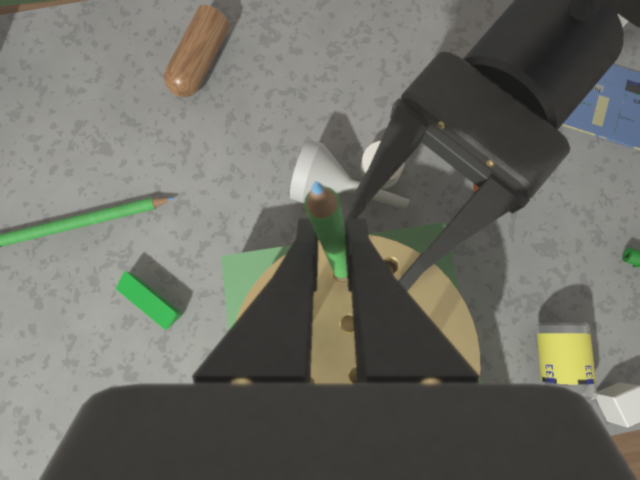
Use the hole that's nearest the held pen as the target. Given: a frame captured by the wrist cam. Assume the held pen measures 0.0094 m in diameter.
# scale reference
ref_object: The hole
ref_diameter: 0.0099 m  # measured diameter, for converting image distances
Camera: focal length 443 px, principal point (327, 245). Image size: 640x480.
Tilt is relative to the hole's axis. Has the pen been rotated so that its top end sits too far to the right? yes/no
no
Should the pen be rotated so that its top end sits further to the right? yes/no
yes
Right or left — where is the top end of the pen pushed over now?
It is pushed over to the left.
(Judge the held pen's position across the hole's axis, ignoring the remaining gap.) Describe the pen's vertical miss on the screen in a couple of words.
Too far down
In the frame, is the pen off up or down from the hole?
down
